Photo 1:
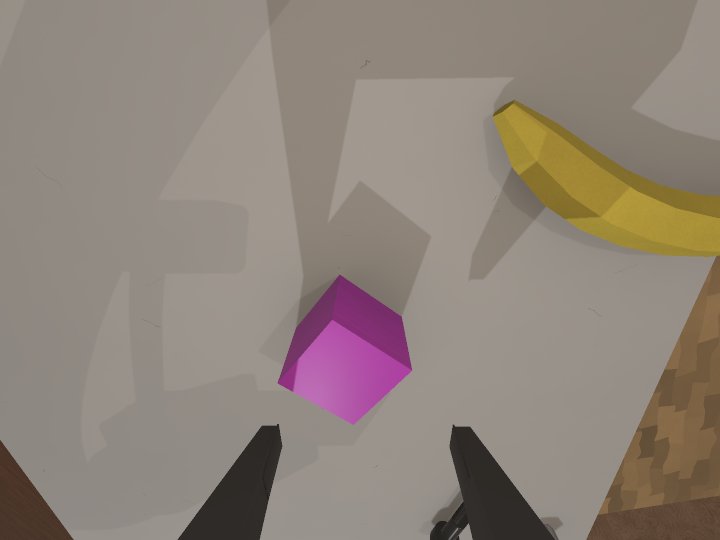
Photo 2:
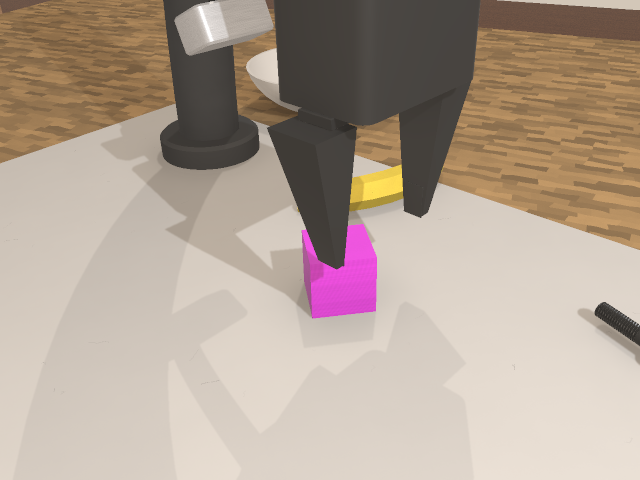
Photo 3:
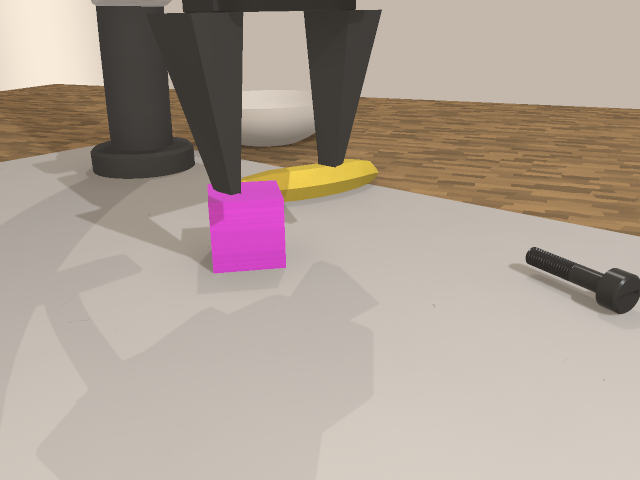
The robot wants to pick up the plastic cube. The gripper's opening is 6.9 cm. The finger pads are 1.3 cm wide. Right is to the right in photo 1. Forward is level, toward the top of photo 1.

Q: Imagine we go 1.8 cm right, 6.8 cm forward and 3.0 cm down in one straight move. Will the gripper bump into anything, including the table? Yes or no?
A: Yes
